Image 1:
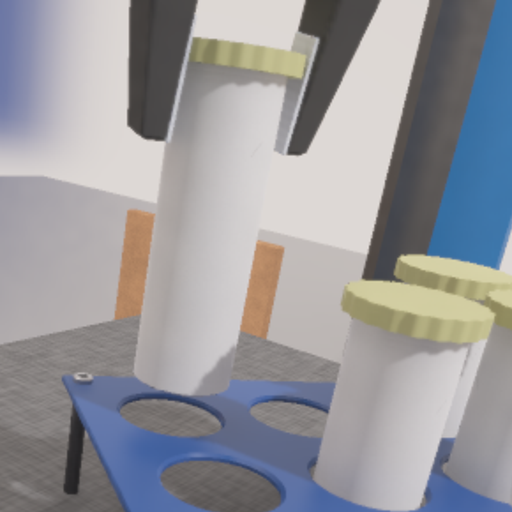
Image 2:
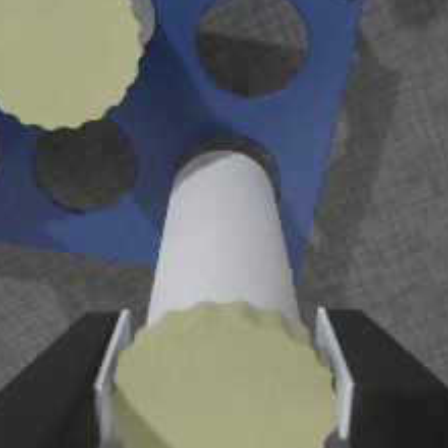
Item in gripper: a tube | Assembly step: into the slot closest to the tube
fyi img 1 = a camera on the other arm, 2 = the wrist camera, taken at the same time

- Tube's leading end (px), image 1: (180, 380)
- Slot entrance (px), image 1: (171, 413)
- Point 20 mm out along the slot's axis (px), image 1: (181, 349)
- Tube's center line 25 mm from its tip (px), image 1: (194, 296)
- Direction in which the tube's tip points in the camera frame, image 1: [-0.13, 0.91, 0.39]
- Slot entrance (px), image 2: (226, 186)
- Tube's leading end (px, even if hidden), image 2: (222, 198)
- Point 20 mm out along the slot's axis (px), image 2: (227, 213)
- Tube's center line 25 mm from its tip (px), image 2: (222, 236)
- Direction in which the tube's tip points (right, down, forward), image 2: [0.05, -0.49, 0.87]
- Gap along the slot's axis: 10.7 mm
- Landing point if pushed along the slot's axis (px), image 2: (222, 184)
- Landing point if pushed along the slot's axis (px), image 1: (175, 413)
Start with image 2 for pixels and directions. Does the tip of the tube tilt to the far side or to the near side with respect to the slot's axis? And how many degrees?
0.1° to the far side
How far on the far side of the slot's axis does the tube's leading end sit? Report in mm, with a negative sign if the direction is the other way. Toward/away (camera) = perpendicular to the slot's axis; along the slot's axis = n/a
-0.6
